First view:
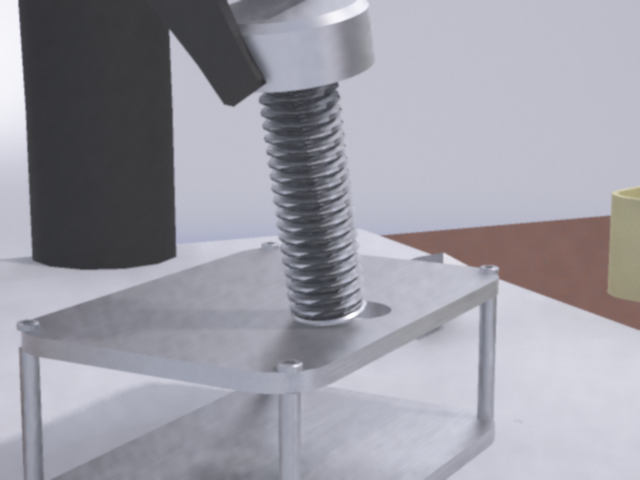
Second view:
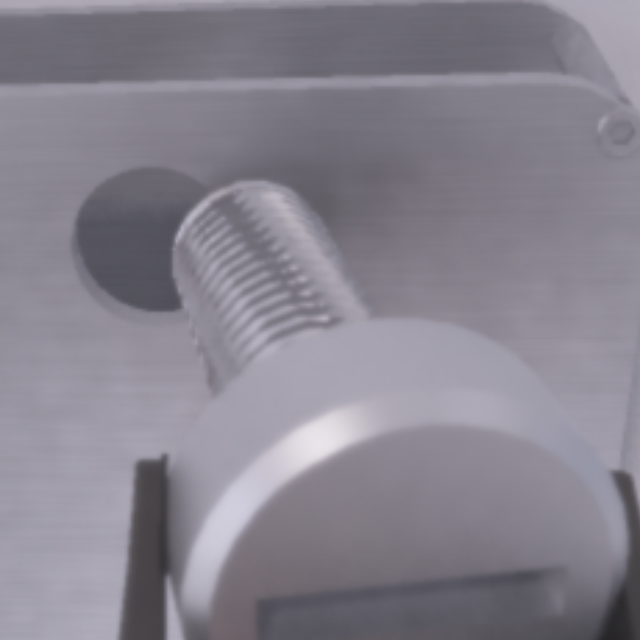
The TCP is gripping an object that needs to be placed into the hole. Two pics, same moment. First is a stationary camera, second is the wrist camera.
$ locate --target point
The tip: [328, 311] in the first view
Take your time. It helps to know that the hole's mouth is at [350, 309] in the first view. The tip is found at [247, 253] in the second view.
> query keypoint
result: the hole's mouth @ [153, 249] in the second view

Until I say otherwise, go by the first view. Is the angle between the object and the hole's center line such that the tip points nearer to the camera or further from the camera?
further
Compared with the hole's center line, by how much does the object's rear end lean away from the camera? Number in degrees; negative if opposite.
-11
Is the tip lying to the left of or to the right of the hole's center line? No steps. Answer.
left
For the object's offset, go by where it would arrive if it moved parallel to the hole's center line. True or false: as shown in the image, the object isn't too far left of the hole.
False
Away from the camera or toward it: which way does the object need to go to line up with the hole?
away
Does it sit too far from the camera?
No.
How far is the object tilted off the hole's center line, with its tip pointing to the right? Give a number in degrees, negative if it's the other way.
7
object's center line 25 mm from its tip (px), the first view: [315, 219]
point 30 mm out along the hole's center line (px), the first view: [351, 195]
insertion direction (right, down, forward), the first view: [0.00, 0.98, 0.19]
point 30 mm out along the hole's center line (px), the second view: [125, 345]
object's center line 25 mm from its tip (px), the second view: [285, 335]
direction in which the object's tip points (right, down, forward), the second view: [-0.11, -0.56, 0.82]
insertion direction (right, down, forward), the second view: [0.11, -0.55, 0.83]
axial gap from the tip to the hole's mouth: 2 mm
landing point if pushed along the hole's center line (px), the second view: [248, 247]
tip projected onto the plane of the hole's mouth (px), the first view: [328, 319]
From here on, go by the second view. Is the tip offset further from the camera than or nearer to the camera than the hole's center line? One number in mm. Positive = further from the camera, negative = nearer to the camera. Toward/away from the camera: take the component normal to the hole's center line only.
-3
